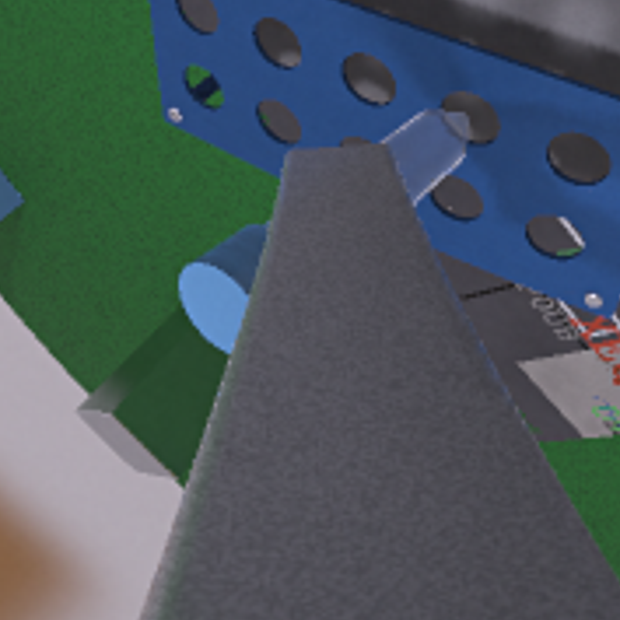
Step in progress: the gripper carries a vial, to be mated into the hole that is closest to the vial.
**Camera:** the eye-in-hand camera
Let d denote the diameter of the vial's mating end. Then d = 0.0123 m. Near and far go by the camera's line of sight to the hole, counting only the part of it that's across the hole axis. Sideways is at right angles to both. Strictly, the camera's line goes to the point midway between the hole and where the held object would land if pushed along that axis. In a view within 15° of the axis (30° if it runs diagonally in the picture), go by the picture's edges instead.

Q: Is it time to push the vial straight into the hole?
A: Not yet. Swing the vial's back end 8° right and 10° away from the camera, pivoting on its leading end. Shift the vial 1.2 mm right. Then push it straight in.
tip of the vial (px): (462, 119)
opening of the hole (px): (469, 119)
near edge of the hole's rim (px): (484, 99)
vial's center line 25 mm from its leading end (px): (399, 170)
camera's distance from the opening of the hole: 16.1 cm
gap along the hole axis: 1.4 mm
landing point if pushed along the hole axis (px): (464, 115)
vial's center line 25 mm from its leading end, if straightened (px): (404, 196)
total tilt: 13°
